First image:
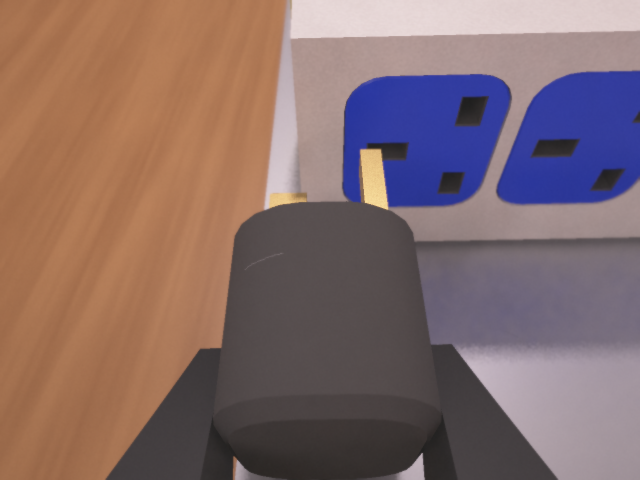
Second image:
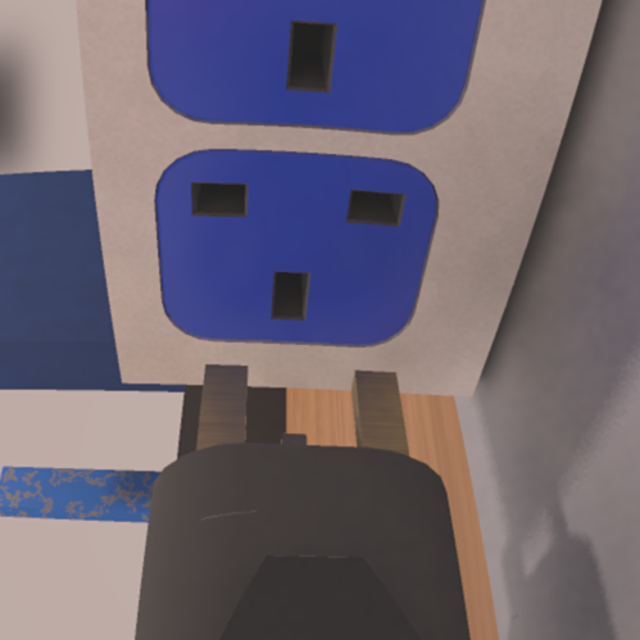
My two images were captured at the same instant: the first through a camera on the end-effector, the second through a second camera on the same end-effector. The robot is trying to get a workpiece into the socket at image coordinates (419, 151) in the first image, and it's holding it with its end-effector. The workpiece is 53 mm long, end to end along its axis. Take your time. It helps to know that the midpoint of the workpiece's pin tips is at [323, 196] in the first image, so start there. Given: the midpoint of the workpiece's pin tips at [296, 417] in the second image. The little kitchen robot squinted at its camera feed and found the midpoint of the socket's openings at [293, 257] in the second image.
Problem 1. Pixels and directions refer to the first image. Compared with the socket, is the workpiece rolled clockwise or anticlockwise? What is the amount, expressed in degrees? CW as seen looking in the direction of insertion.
0°
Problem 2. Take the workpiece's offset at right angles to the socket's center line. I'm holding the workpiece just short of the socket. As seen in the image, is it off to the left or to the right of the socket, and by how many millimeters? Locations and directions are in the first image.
To the left, 22 mm
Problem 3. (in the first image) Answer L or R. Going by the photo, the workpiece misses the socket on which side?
L
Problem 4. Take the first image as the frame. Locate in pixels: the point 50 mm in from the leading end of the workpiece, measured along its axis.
[327, 431]
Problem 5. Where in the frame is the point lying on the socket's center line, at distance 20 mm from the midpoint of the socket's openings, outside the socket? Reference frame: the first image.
[431, 217]
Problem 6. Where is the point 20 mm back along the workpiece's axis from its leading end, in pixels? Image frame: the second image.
[298, 522]
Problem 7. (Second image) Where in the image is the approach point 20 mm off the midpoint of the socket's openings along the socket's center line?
[295, 346]
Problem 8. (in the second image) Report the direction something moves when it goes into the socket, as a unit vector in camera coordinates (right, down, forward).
[-0.01, -0.80, 0.60]
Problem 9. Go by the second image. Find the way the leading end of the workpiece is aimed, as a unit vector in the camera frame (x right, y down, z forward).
[-0.01, -0.80, 0.60]
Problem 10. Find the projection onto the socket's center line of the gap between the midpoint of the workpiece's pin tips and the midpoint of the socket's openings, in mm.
12 mm
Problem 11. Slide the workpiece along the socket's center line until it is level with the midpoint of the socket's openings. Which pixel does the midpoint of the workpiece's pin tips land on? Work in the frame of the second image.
[295, 365]
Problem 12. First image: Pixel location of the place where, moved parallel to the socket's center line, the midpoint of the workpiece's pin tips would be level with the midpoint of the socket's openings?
[322, 158]
